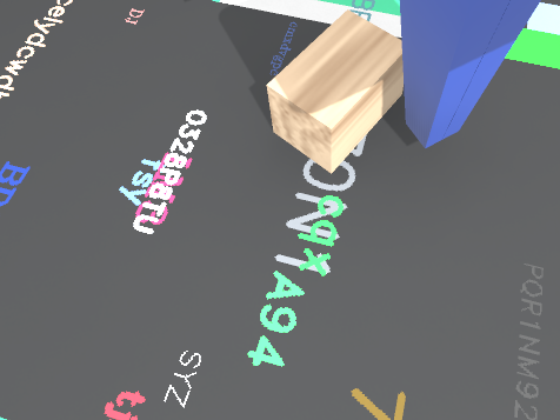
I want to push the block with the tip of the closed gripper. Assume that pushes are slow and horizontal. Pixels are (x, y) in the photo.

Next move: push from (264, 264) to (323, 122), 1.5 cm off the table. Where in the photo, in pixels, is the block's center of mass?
(339, 90)

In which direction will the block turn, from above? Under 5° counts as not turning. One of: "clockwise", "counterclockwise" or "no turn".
no turn
